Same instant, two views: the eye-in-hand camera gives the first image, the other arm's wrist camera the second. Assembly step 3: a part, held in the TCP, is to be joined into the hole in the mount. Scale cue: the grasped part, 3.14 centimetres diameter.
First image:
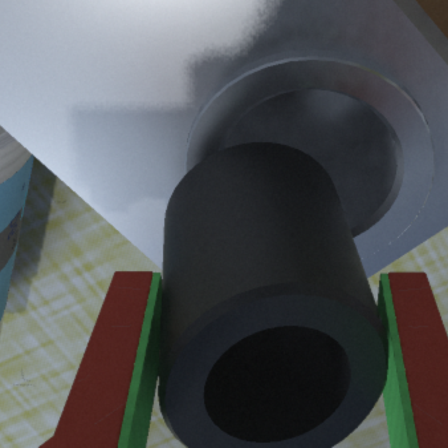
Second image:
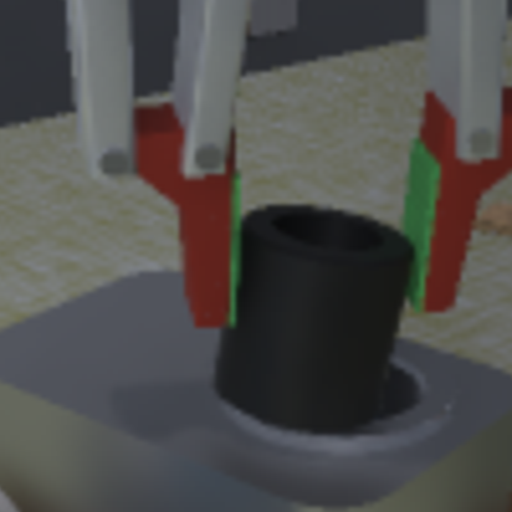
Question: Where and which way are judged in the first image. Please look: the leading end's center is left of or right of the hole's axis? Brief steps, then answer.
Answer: Leading end at [253, 218], hole at [310, 170]
Gap along the axis ≈ 2.5 mm
Pushed straight in, it lands at [253, 209]
Its miss has a component of 56.6 px left
Scale that way ≈ 5.53 px/mm
Offset = 56.6 / 5.53 = 10.2 mm
So: Left
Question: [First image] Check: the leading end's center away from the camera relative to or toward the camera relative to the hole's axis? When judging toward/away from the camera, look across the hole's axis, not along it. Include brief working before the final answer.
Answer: The first image: leading end at [253, 218], hole at [310, 170]
The second image: leading end at [296, 393], hole at [337, 381]
Let g be the gap along the axis, d the offset away from the first image's camera, and s the offset to the right in the first image
s ≈ -10.2 mm
In the first image it looks 7.3 mm out along the axis: 0.62 g + 0.78 d + 0.05 s = 7.3
In the second image it looks -2.5 mm out along the axis: 0.9 g - 0.42 d + 0.13 s = -2.5
Solving: g = 2.5 mm, d = 8.1 mm
So: Away
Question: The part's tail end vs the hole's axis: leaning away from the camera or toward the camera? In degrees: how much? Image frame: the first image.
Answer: 1° toward
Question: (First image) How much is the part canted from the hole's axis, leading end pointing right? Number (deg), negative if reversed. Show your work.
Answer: Leading end at [253, 218]
30 mm back along its center line: [277, 378]
If it were straight, that would be at [244, 384]
The difference has a component of 32.7 px right
At about 7.5 px/mm, that's 32.7 / 7.5 = 4.4 mm
Its tail end leans asin(4.4 / 30) = 8° that way, so its leading end points left
So: -8
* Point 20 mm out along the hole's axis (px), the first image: [316, 260]
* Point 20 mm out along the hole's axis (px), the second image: [343, 283]
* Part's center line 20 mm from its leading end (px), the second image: [316, 291]
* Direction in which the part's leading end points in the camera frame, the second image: [-0.13, 0.87, 0.48]
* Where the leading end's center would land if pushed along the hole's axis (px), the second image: [295, 405]
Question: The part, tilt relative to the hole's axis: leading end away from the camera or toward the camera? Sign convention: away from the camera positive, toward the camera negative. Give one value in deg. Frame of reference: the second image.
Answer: -4
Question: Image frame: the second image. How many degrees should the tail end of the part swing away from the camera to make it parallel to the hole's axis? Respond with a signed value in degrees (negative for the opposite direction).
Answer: -4
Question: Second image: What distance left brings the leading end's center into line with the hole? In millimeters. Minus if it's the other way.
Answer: -7.6
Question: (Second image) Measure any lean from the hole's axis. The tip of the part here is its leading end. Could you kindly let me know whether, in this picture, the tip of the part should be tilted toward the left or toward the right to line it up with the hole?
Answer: The tip should be tilted toward the right.
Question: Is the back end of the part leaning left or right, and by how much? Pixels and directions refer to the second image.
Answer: Right, 8°
